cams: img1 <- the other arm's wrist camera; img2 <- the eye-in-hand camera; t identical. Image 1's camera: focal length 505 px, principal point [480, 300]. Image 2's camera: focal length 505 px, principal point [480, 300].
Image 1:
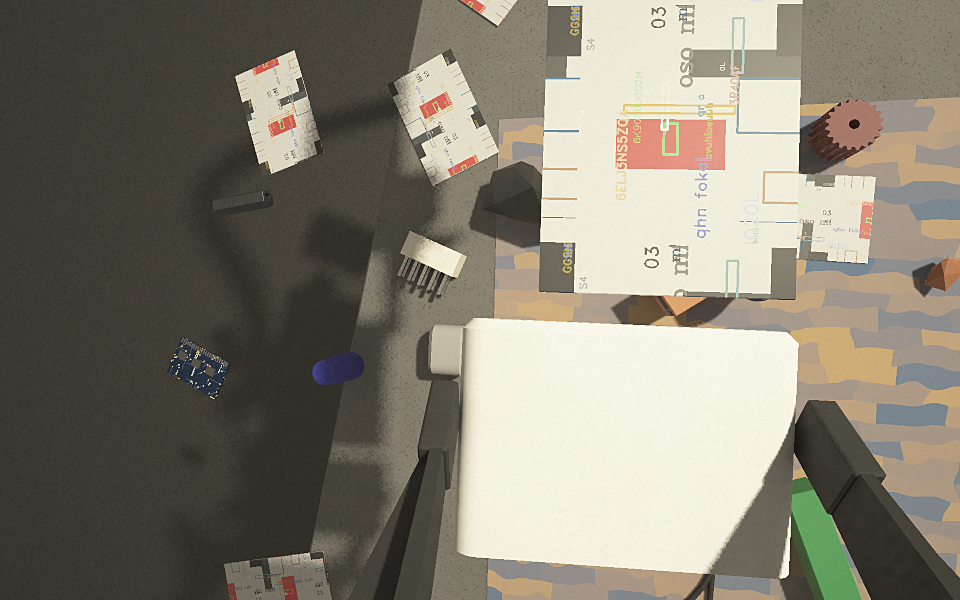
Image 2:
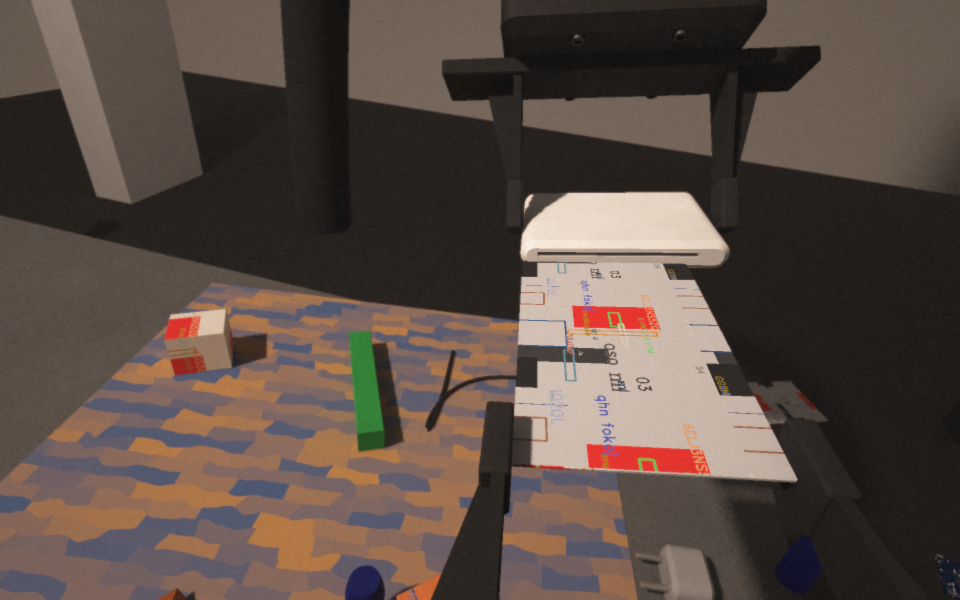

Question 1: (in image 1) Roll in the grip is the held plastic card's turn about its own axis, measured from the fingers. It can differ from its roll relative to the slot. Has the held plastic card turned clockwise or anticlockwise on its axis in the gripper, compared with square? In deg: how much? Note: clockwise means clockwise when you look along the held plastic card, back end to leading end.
1 degree anticlockwise
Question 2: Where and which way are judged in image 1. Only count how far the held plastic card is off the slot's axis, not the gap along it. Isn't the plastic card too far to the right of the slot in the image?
Yes
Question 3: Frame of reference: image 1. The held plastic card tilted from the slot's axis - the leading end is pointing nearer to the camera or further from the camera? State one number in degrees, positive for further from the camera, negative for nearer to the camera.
-1
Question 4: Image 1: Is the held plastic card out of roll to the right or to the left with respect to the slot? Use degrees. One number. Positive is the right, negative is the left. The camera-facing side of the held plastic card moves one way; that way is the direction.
-1
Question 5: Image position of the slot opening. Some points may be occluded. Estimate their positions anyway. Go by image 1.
[637, 325]
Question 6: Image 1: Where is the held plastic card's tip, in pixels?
[664, 296]
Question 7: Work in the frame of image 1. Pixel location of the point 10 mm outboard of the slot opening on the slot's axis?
[639, 279]
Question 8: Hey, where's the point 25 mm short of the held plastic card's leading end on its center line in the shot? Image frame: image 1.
[667, 180]
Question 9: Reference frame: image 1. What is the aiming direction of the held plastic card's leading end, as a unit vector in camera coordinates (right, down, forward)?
[-0.03, 1.00, -0.02]
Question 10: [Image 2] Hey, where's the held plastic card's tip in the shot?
[602, 263]
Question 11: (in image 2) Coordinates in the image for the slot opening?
[616, 254]
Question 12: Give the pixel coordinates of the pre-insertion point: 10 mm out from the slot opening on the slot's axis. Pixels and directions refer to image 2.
[620, 268]
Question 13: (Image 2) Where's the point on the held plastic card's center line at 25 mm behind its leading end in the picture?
[611, 303]
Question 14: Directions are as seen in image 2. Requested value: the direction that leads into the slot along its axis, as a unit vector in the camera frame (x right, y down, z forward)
[0.11, -0.52, 0.85]
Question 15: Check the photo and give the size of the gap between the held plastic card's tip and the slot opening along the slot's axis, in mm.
7
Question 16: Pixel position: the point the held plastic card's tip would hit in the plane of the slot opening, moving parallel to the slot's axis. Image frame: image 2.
[600, 254]
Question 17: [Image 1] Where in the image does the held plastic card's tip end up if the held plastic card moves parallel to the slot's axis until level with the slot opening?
[663, 326]
